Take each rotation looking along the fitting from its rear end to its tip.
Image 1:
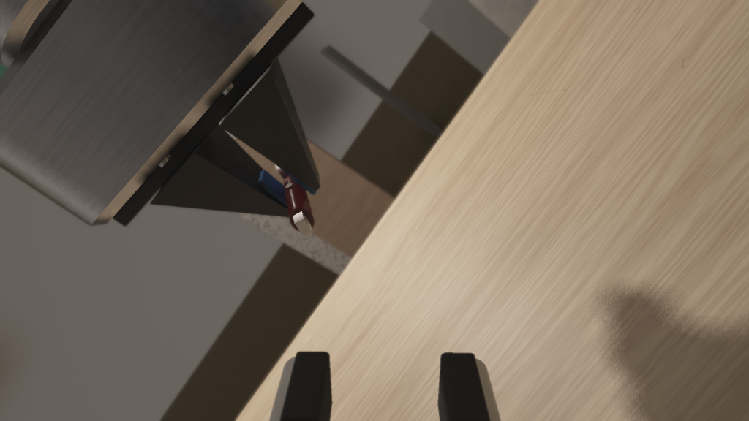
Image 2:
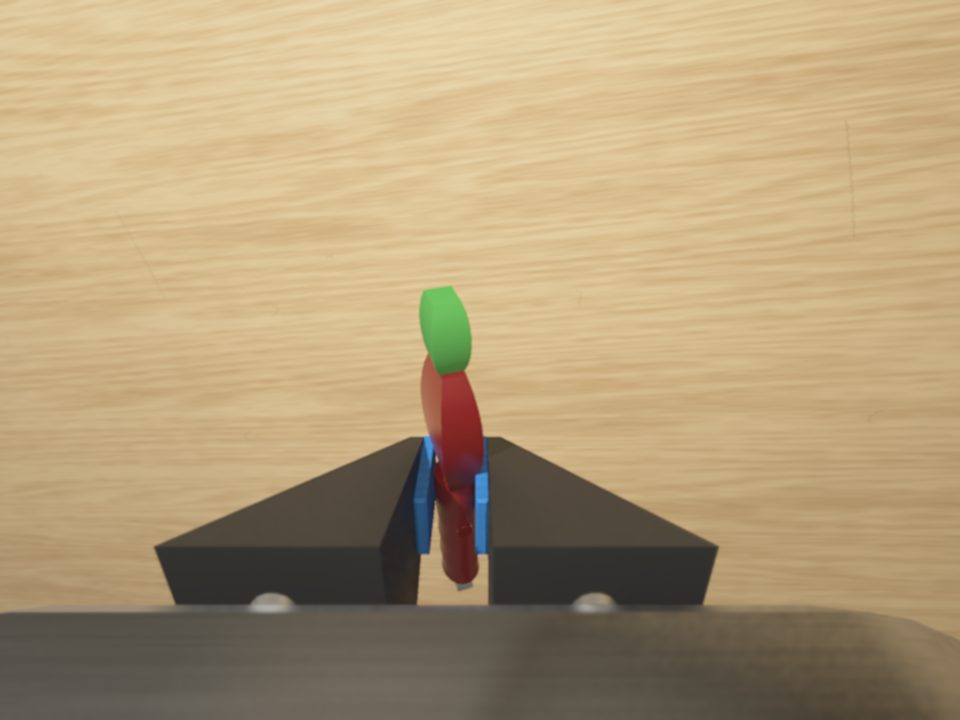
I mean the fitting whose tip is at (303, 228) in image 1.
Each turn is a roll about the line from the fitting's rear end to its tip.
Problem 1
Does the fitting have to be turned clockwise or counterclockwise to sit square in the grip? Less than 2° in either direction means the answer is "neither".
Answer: clockwise
